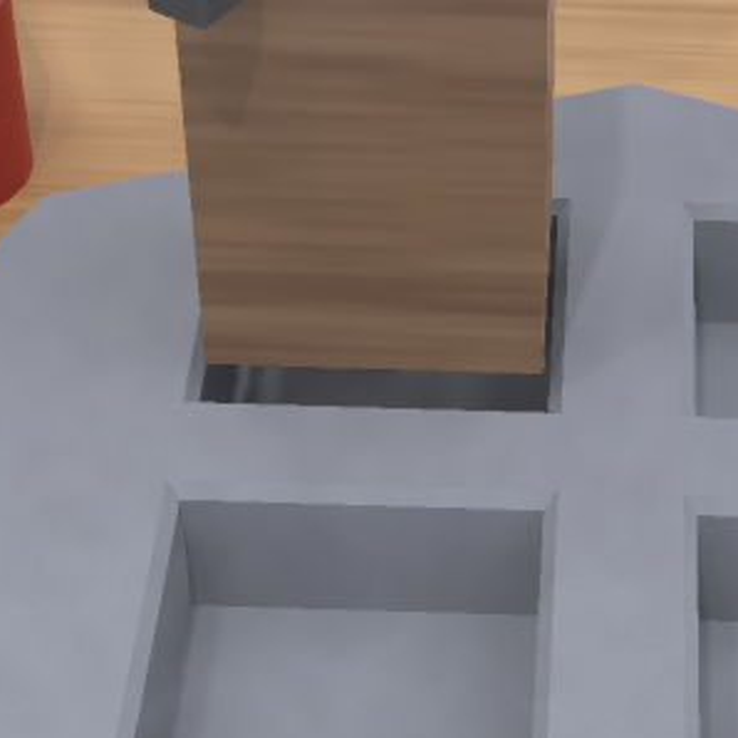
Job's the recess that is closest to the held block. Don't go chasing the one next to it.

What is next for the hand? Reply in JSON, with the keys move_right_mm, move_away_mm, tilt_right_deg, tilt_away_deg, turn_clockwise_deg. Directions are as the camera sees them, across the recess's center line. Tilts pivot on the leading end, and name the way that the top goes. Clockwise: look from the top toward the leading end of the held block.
{"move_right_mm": -0.2, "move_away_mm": -0.2, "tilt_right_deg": 0, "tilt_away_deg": 0, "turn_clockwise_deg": 0}
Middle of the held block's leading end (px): (386, 274)
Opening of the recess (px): (385, 295)
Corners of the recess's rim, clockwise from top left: (236, 195), (558, 205), (548, 404), (197, 394)
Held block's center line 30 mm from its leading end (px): (378, 55)
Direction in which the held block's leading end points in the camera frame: [-0.03, 0.72, 0.69]
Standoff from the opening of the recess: 2.9 mm
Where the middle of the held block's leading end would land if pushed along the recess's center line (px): (386, 294)
